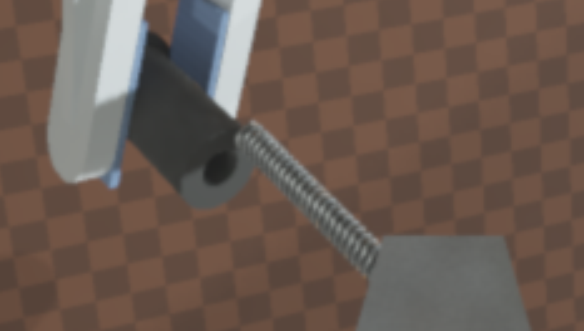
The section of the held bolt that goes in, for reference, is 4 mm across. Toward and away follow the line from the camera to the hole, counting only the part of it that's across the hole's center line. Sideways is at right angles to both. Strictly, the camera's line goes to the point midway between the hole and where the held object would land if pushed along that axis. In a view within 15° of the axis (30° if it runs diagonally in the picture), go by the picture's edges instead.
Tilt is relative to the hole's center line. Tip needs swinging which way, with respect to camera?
Away from the camera.
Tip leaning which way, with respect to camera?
Toward the camera.
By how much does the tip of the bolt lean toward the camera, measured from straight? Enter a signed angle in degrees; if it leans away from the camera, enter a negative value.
6°
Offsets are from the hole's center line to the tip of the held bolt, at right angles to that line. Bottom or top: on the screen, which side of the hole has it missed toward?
top
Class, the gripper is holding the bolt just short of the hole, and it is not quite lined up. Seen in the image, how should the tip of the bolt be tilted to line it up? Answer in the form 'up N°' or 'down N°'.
down 2°
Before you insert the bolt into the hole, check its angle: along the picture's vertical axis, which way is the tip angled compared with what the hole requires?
Up
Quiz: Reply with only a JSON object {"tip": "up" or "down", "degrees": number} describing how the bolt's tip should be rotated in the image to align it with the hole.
{"tip": "down", "degrees": 2}
